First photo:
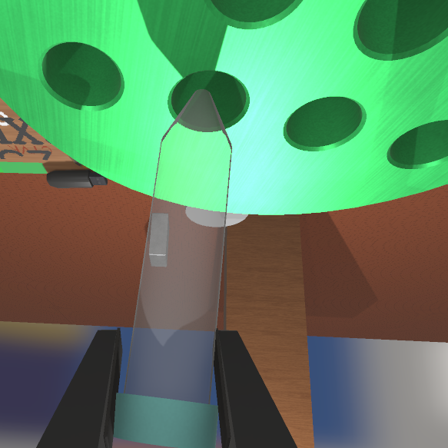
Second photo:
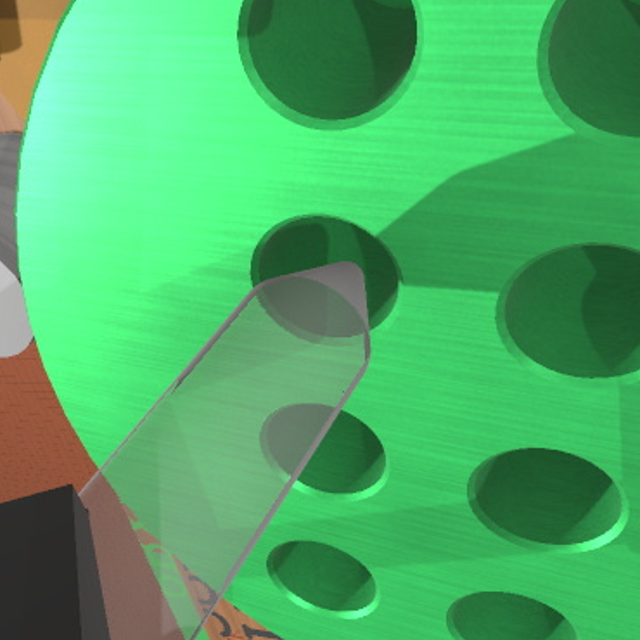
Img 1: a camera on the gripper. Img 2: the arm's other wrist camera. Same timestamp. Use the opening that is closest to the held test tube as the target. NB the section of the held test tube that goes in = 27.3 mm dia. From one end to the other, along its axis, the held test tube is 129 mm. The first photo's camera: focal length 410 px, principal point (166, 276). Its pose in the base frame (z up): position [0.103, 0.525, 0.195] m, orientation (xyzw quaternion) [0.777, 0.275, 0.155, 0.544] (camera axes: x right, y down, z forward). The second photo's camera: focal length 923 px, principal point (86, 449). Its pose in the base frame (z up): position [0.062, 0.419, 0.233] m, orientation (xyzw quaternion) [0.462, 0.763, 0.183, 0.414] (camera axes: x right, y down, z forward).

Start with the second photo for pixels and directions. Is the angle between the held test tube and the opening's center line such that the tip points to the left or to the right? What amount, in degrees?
right, 5.1 deg

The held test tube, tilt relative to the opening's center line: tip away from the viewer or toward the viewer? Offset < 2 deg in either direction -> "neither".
neither

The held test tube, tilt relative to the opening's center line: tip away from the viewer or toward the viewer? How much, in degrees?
away, 1.0 deg

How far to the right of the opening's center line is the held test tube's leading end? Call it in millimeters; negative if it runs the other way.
3.6

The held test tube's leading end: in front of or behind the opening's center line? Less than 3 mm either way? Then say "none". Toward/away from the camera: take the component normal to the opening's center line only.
in front
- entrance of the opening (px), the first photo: (208, 104)
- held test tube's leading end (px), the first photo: (202, 95)
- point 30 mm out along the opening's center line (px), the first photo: (206, 164)
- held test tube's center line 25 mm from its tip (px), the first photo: (196, 148)
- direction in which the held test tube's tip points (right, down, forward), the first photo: [0.12, -0.95, 0.30]
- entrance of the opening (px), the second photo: (324, 283)
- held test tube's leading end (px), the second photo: (348, 275)
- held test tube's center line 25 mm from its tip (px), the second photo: (300, 339)
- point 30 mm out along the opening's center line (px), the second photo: (277, 367)
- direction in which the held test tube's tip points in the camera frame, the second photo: [0.53, -0.61, 0.59]
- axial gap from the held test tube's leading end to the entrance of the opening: 1.7 mm
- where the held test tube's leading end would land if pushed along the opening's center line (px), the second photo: (350, 271)
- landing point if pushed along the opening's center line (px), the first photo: (202, 92)
